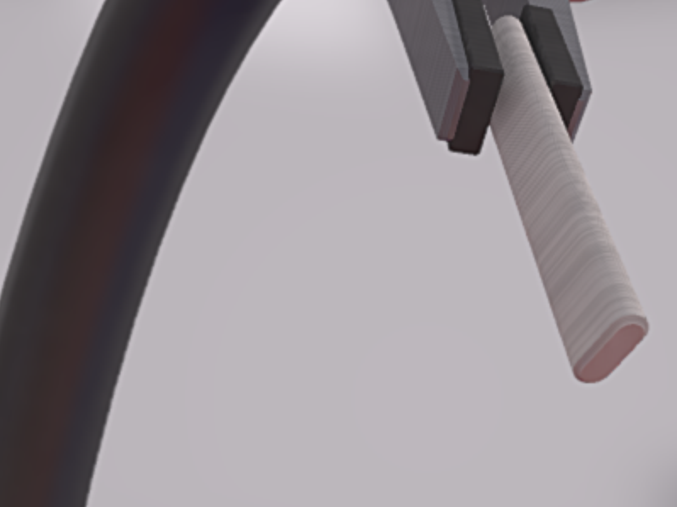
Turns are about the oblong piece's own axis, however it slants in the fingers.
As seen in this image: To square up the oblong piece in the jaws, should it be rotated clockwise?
no

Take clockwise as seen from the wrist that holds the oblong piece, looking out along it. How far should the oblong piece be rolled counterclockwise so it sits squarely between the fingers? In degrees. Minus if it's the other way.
-19.0
